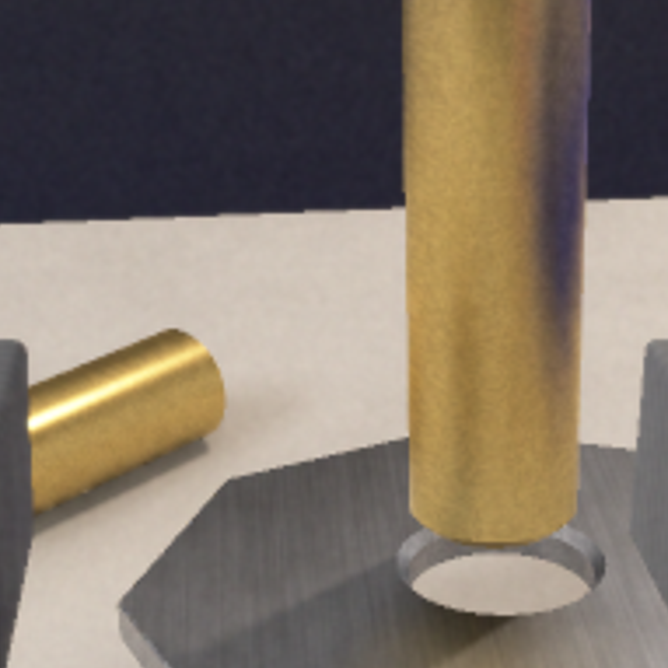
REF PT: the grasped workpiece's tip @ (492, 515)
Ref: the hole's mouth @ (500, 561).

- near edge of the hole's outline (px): (499, 608)
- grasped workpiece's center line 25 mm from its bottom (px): (493, 357)
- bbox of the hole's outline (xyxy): [407, 518, 594, 608]
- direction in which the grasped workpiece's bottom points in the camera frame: [0.06, 0.91, 0.42]
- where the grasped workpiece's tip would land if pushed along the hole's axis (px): (492, 564)
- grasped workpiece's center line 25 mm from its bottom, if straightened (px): (493, 357)
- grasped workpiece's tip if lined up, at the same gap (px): (500, 512)
